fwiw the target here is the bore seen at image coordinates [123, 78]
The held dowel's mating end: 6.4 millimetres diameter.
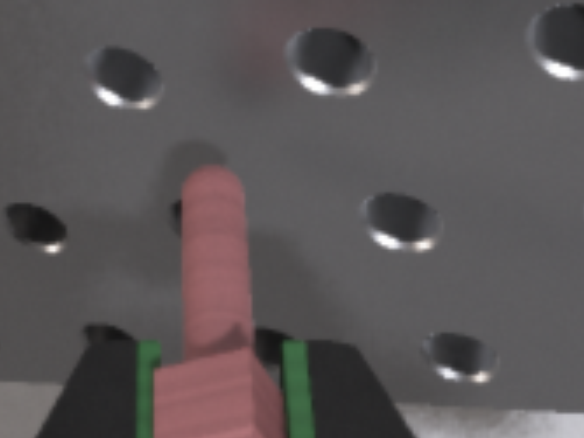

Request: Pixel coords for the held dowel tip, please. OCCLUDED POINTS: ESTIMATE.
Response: [211, 172]
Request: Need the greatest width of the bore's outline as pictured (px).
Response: 75 px
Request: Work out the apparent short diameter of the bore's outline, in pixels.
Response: 48 px
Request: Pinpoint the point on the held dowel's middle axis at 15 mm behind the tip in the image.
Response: [216, 301]
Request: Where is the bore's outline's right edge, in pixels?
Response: [157, 93]
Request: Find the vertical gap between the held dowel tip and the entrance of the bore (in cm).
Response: 0.6 cm
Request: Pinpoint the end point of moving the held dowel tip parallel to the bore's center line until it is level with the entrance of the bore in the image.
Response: [226, 130]
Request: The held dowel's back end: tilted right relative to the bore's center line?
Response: Yes
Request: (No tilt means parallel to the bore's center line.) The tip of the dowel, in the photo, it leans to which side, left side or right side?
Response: left
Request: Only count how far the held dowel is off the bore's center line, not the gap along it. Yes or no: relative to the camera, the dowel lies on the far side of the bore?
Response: Yes
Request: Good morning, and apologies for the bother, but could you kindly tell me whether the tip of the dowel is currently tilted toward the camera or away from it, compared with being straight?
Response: Away
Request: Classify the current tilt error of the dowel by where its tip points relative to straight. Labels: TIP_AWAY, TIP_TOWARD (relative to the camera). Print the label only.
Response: TIP_AWAY
